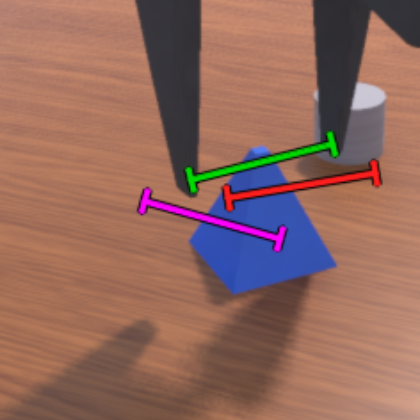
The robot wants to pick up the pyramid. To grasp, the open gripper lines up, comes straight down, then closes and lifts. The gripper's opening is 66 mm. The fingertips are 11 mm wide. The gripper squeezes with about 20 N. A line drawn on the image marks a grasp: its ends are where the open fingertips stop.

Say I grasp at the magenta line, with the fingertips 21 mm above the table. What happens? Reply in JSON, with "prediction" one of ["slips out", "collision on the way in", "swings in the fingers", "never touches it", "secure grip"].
{"prediction": "slips out"}
